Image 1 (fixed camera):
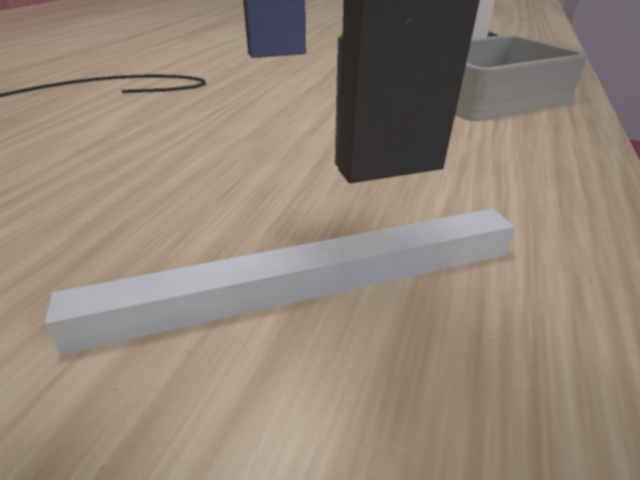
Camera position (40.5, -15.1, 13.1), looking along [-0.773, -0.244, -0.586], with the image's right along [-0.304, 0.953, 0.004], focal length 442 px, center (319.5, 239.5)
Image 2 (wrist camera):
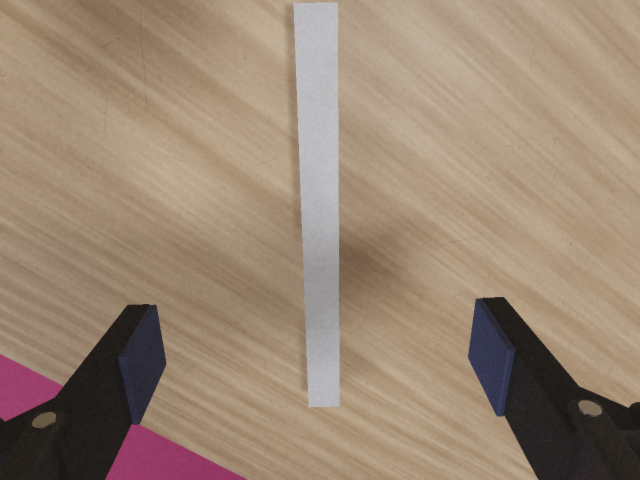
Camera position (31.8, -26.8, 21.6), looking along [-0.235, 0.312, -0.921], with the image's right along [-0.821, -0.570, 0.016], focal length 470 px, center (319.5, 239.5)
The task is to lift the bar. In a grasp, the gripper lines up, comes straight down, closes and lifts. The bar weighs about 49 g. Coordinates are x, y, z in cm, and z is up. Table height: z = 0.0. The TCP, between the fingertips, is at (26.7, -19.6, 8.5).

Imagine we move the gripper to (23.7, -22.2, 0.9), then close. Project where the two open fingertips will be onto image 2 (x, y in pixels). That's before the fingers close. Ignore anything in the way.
(291, 234) and (505, 230)

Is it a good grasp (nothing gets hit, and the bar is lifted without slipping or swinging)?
Yes
